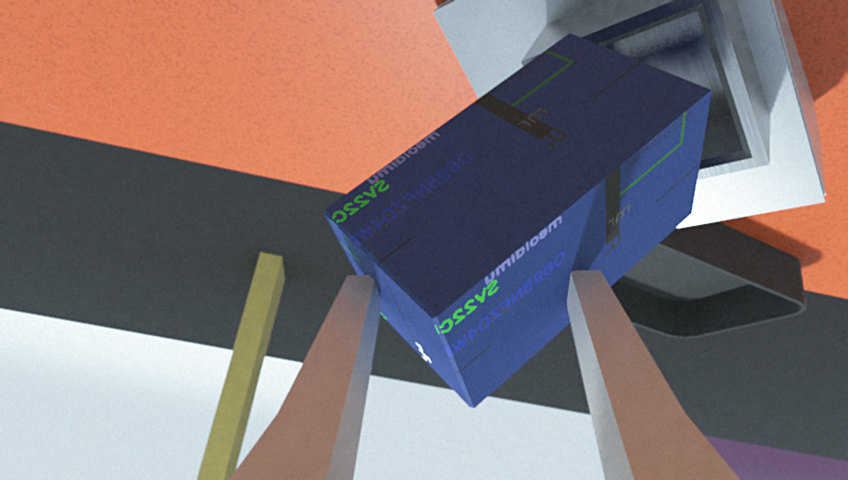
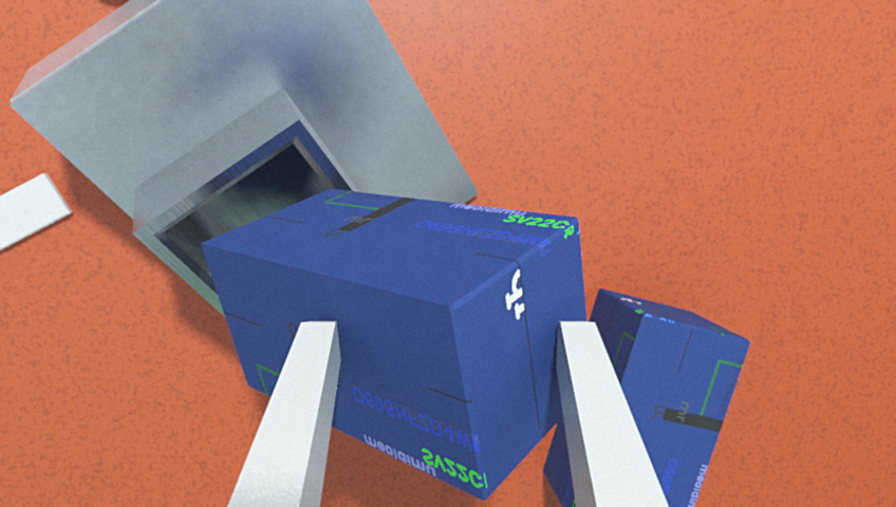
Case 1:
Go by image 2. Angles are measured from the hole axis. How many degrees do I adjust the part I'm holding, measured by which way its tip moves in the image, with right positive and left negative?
30°
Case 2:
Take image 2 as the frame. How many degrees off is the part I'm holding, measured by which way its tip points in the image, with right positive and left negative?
-30°
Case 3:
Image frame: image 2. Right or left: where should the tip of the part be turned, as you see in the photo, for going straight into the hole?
right
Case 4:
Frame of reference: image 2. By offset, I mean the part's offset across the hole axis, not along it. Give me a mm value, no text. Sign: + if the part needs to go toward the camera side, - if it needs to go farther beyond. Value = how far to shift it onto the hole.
5
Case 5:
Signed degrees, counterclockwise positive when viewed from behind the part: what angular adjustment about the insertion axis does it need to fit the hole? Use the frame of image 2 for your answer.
+26
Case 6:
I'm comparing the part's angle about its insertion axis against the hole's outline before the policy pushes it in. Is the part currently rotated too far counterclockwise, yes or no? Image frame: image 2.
No.
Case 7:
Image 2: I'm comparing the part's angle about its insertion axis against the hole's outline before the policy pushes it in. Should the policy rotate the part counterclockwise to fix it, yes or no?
Yes.
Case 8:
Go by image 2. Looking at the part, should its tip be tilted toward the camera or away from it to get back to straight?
toward
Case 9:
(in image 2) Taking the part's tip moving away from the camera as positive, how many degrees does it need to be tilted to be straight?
-12°
